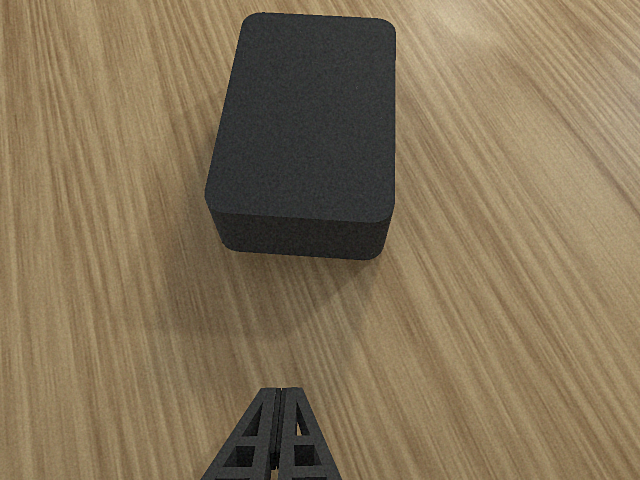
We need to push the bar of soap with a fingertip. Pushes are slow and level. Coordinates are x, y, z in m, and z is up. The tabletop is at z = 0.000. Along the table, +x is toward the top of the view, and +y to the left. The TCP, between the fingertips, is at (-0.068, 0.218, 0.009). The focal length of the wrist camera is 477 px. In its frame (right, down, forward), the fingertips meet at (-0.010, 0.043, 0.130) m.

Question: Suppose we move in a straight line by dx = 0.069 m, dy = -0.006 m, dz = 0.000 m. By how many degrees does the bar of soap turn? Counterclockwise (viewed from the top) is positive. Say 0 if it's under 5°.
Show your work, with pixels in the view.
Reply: The push goes from (282, 396) to (305, 183).
In the view, it goes mostly up.
The center of mass is at (310, 129). Projected to the push's height, it's at (310, 136).
The push's line passes through the center of mass.
Pushing up, through the center of mass, slides it with almost no turn.
Answer: 0

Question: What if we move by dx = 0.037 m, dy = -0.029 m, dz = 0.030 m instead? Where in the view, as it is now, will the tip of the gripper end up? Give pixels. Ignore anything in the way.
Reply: (395, 226)

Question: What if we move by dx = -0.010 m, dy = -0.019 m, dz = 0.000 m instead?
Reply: (354, 436)

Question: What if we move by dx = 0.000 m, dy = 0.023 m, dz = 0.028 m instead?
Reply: (169, 376)
